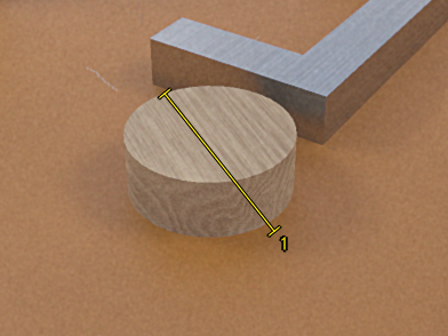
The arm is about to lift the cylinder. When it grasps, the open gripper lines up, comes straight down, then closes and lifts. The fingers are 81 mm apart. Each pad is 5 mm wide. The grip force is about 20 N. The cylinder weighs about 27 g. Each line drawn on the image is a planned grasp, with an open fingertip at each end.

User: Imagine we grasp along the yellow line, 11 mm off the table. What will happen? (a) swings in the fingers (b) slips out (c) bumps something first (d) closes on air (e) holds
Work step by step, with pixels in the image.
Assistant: Open fingertips: (164, 93) and (274, 231)
Way in: clear.
The fingers overlap it by 9 mm from their tips.
Width at the pads: 52 mm
Once gripped, the pads press on it head-on.
Weight: about 27 g
Center of mass: (210, 157), 2 mm horizontally from the middle of where it's gripped
The pads can hold that.
Answer: e
